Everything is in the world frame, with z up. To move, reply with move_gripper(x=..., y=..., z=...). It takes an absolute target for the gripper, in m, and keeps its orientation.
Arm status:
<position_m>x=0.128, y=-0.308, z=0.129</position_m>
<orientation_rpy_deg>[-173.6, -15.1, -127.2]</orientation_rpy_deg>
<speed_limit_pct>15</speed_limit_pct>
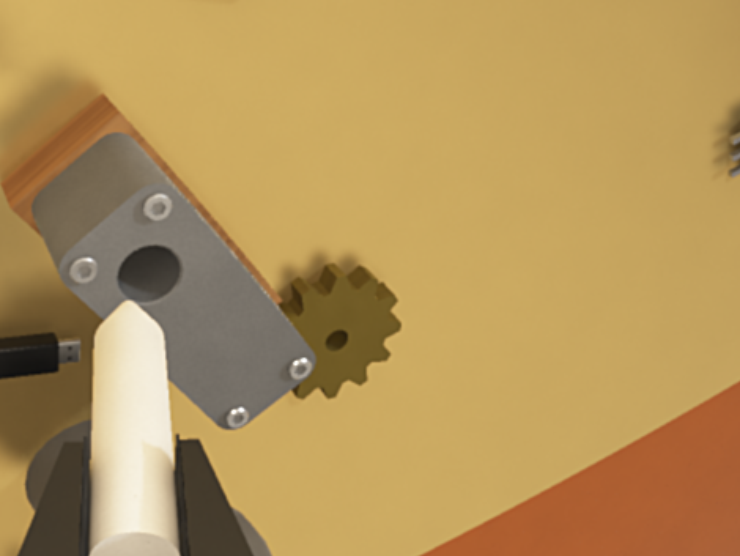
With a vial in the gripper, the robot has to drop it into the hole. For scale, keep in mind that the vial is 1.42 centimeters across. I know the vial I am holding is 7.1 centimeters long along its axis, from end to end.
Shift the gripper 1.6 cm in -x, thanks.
move_gripper(x=0.112, y=-0.308, z=0.129)

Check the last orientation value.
[-173.6, -15.1, -127.2]

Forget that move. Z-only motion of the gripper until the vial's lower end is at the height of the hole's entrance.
move_gripper(x=0.128, y=-0.308, z=0.119)
